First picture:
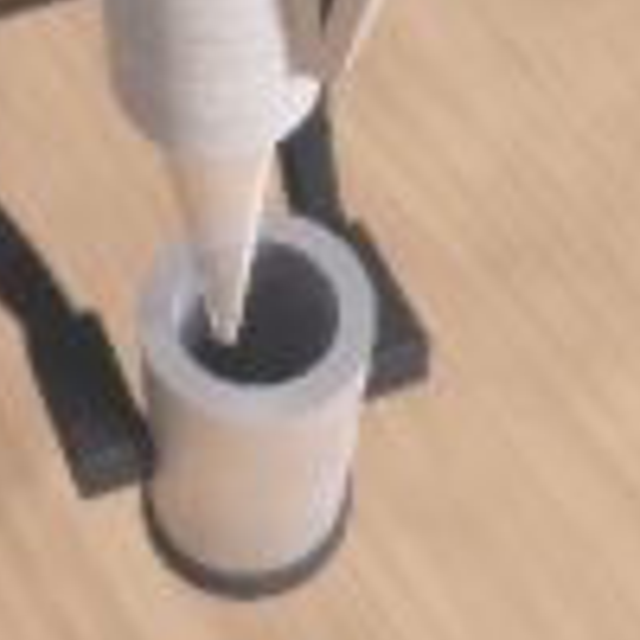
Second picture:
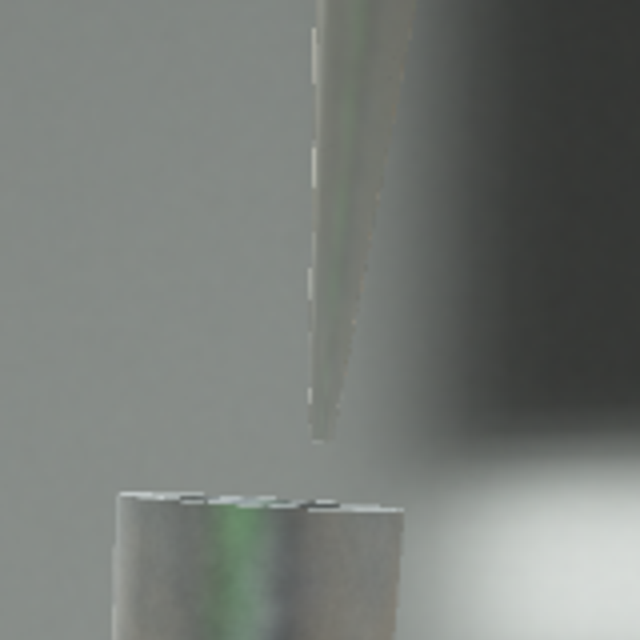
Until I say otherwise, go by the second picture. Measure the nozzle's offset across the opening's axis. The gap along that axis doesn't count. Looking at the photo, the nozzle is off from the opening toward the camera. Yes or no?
No

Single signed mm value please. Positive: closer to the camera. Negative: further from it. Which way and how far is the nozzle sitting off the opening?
-4.0

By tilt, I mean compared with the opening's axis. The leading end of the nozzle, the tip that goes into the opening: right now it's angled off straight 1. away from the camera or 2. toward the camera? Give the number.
2

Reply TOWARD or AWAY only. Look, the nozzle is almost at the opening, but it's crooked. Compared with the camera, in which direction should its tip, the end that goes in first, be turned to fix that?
AWAY

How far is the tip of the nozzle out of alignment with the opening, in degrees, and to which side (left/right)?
2 degrees, left

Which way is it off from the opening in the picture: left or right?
Right

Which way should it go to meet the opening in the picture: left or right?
Left

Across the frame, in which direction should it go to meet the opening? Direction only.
left
